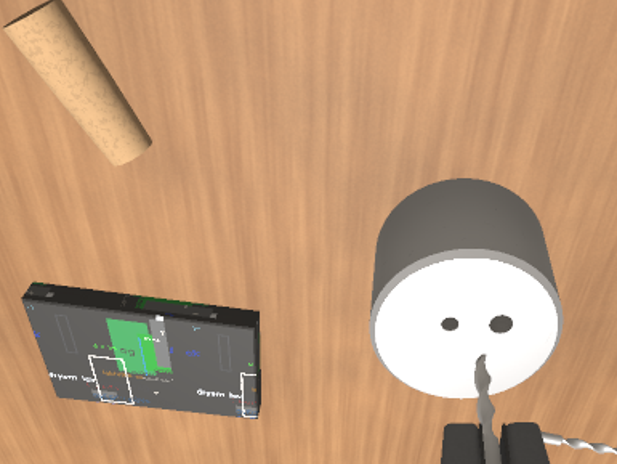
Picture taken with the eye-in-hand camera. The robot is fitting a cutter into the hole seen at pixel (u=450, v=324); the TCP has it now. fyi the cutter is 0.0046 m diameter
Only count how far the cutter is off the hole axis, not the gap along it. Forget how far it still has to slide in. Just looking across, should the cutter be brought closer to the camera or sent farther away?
closer

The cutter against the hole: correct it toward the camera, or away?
toward the camera

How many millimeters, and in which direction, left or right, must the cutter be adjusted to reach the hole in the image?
7.7 mm, left

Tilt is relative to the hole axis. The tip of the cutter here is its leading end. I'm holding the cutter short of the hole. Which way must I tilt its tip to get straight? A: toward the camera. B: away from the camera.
A

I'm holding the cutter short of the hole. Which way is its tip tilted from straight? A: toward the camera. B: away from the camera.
B
